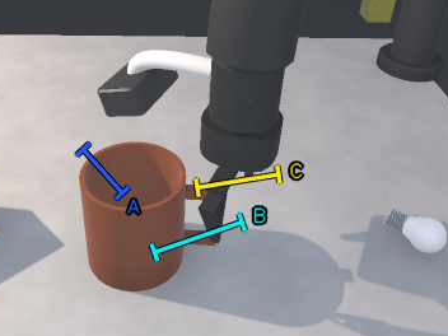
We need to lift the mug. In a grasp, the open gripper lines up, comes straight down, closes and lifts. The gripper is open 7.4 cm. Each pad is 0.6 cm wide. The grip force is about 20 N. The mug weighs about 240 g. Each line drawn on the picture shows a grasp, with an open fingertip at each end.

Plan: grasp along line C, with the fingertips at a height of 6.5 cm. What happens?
A finger hits the mug on the way in.
